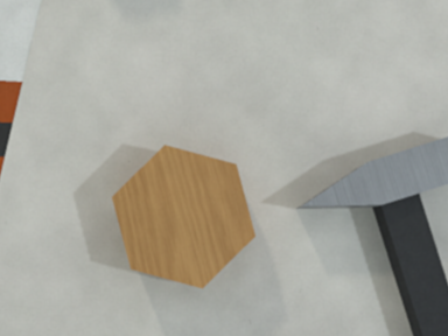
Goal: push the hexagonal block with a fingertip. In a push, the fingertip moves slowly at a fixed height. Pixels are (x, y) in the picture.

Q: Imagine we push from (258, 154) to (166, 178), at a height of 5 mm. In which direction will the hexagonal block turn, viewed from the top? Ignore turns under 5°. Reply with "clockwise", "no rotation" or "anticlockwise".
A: anticlockwise
